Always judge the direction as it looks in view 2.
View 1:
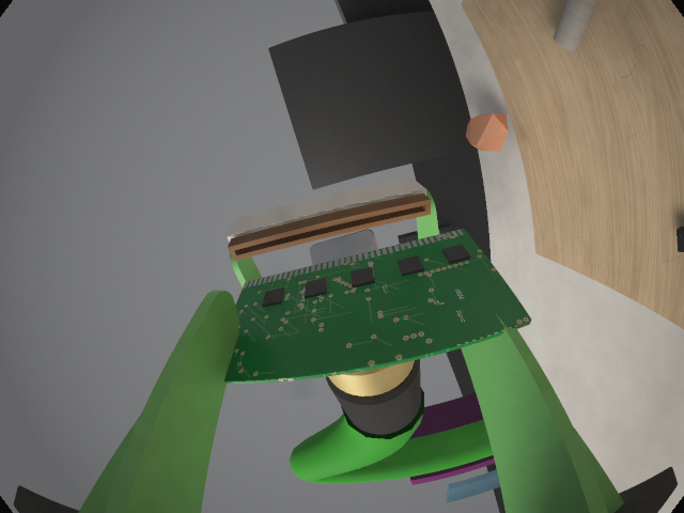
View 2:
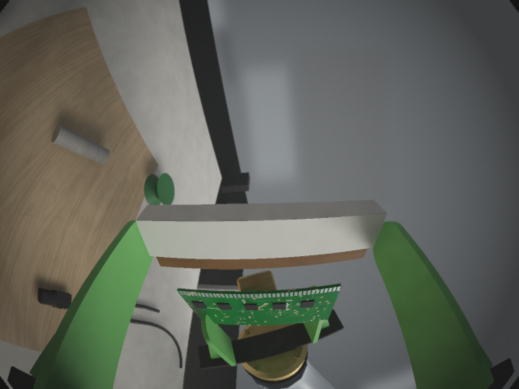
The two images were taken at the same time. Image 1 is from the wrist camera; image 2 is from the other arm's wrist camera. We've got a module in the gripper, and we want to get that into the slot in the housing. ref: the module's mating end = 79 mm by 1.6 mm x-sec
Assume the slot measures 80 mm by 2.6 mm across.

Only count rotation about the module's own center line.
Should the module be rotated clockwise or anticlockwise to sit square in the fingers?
anticlockwise
